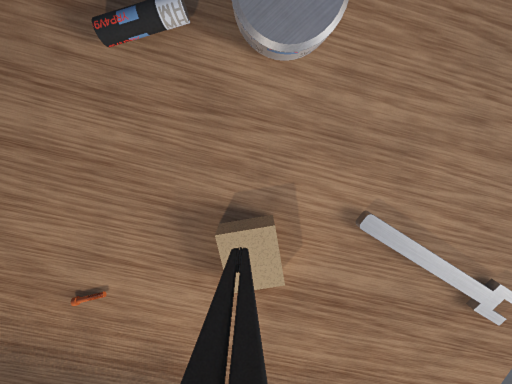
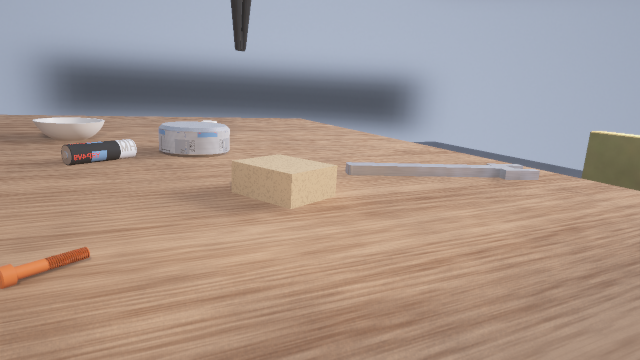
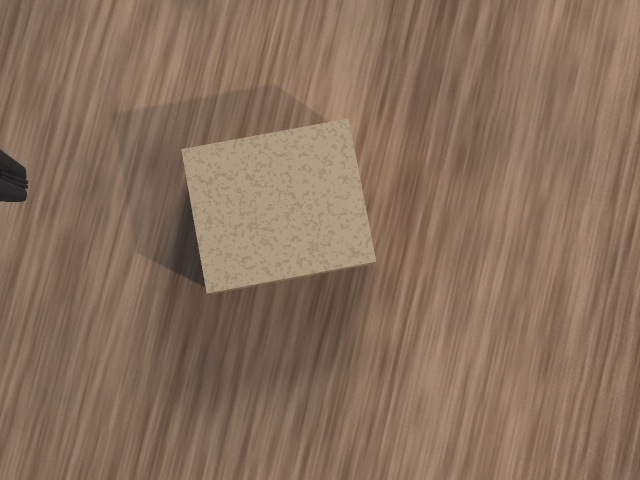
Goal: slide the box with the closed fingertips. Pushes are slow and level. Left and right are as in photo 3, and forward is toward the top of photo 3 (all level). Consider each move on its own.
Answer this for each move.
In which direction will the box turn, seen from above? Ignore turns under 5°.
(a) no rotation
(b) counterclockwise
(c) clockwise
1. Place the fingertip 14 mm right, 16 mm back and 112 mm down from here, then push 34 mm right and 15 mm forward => a
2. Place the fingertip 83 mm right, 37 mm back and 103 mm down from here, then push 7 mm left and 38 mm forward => b
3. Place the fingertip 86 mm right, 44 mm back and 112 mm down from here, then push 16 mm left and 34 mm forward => a
